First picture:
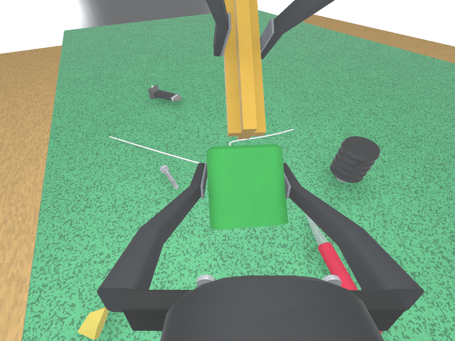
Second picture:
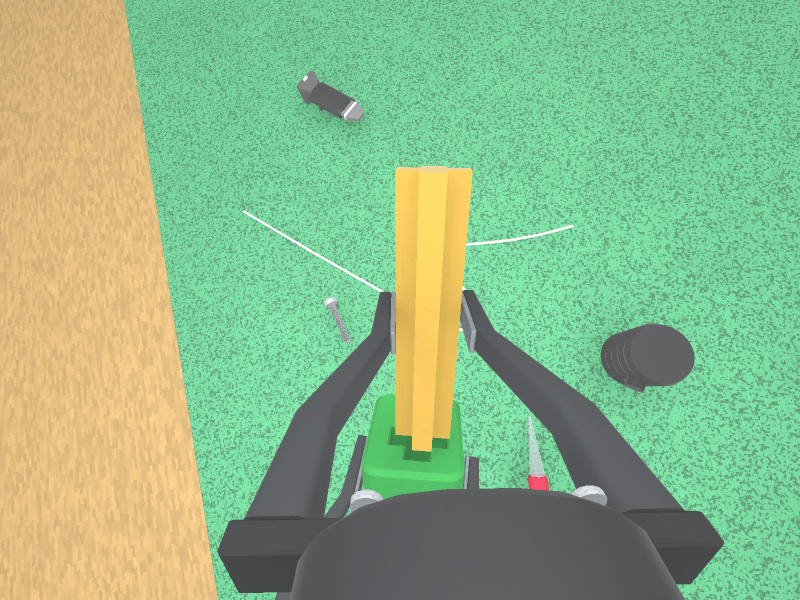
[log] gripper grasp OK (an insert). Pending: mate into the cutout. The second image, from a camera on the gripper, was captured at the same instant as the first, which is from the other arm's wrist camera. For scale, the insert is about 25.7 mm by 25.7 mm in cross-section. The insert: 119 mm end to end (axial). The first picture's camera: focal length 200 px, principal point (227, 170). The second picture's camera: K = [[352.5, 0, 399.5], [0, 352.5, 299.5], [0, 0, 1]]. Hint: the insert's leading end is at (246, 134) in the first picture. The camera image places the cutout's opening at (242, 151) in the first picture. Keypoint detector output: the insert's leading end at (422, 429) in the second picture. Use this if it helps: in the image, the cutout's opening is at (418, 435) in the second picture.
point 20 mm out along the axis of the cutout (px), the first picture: (241, 124)
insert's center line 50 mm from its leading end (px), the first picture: (242, 66)
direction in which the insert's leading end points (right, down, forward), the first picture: [0.05, 0.99, -0.09]
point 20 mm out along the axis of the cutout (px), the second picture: (419, 405)
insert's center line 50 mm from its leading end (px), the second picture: (426, 341)
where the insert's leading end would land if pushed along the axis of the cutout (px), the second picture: (422, 445)
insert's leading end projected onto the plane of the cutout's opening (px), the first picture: (247, 149)
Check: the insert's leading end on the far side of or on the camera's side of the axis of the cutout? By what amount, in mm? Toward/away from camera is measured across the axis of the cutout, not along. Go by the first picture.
camera's side, 6 mm
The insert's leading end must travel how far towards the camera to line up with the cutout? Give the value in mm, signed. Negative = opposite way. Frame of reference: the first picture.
-6
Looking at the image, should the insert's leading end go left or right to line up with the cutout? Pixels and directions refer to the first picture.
left
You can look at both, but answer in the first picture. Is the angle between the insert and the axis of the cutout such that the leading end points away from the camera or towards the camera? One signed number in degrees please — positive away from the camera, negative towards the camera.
0
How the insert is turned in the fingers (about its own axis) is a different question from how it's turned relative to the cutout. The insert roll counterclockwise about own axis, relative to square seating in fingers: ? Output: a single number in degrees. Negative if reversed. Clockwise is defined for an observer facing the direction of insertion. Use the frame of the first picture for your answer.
-6
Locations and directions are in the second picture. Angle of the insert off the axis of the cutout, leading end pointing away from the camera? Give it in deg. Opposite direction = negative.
0
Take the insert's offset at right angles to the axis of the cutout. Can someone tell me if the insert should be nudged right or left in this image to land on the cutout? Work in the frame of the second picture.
It should be nudged left.
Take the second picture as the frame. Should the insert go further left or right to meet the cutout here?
left
